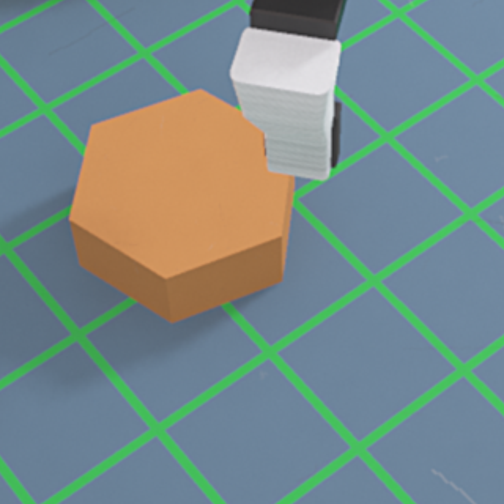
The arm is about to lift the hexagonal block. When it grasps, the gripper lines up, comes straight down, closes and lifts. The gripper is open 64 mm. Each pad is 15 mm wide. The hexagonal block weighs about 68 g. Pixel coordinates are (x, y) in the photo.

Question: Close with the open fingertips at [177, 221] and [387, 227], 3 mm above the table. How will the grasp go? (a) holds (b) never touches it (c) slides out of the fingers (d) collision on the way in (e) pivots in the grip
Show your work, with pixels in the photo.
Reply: Way in: a finger hits the hexagonal block at [167, 204].
Answer: d
